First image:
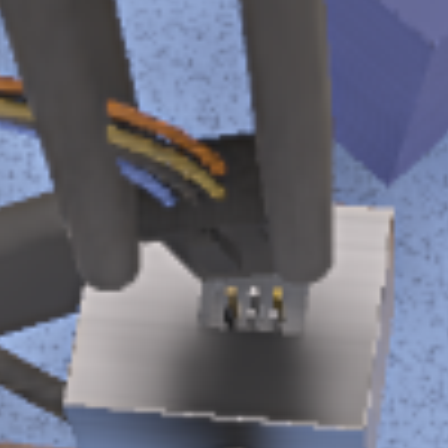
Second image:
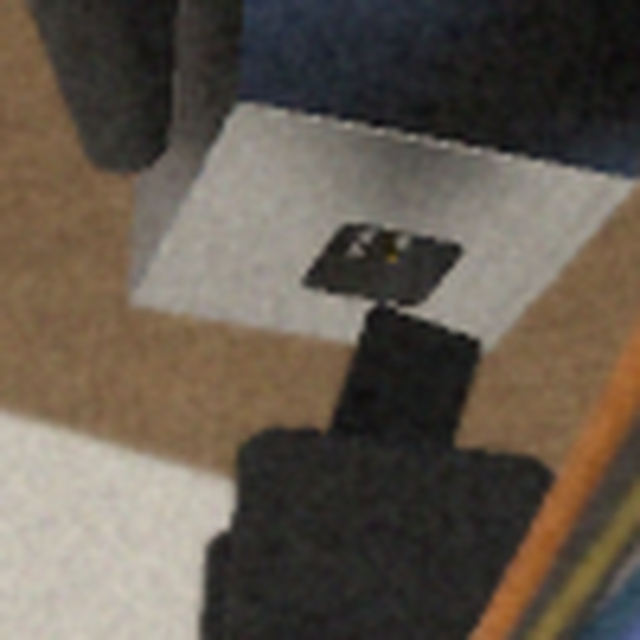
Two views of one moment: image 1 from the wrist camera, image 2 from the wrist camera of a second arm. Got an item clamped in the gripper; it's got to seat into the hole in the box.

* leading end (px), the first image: (244, 239)
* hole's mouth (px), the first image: (254, 293)
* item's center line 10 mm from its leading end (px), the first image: (214, 203)
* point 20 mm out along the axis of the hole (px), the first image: (234, 158)
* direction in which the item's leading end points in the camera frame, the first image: [0.23, 0.04, 0.97]
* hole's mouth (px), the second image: (382, 266)
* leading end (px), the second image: (414, 359)
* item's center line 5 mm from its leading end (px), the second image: (389, 433)
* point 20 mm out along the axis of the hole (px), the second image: (364, 614)
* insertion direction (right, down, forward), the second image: [0.03, -0.97, 0.23]
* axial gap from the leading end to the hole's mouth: 5.4 mm
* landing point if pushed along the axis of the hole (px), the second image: (418, 268)
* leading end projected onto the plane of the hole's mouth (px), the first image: (249, 272)
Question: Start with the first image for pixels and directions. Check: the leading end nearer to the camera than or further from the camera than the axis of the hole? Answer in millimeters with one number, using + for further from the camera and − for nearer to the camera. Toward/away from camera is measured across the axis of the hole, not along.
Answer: +2.0
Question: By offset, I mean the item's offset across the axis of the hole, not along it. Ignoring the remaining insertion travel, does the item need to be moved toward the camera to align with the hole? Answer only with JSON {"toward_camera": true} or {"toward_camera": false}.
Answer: {"toward_camera": true}
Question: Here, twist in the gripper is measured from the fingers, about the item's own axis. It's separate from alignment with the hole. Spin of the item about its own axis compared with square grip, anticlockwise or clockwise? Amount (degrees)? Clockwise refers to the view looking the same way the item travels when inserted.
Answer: anticlockwise, 1°
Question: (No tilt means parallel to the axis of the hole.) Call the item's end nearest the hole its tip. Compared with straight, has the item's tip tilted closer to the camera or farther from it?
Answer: Farther from the camera.
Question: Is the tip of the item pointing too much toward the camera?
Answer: No
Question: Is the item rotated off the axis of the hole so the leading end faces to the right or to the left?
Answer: right
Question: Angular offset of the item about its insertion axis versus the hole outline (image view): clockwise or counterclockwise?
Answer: counterclockwise
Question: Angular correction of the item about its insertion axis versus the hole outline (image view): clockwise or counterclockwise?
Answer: clockwise
